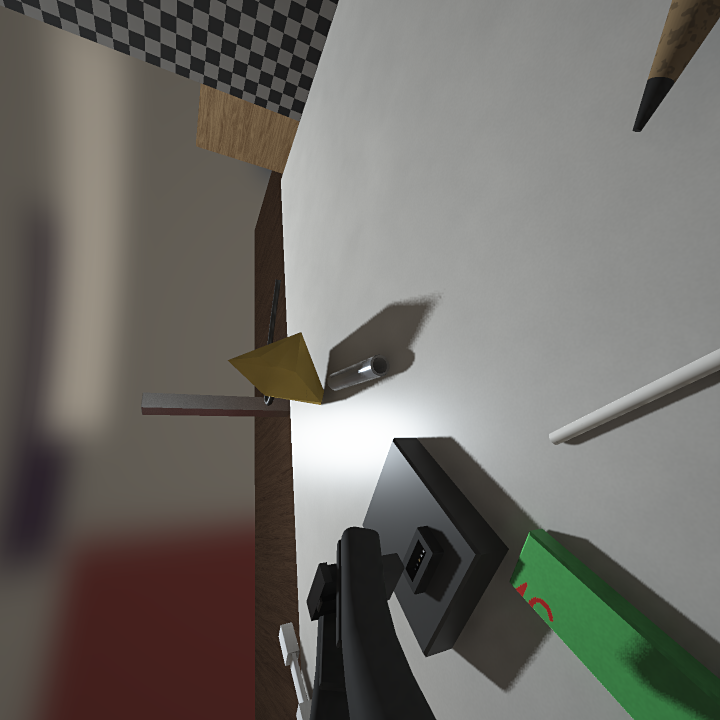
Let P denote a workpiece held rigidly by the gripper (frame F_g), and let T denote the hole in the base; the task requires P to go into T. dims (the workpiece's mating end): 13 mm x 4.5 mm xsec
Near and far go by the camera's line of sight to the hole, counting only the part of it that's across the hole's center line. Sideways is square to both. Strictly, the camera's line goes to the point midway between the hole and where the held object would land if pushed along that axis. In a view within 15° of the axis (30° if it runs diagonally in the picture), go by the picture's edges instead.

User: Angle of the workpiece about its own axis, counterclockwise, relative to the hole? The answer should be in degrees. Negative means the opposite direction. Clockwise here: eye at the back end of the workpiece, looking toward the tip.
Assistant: -2
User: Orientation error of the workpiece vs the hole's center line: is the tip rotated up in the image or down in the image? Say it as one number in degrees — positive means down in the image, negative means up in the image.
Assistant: 0
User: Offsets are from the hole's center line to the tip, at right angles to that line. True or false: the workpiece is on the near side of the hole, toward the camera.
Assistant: True
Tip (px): (394,576)
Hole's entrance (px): (415,560)
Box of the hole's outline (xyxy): [405, 539, 426, 582]
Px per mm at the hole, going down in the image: 3.7
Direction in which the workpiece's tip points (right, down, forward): [0.90, 0.08, 0.44]
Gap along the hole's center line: 14.1 mm
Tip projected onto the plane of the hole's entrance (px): (435,567)
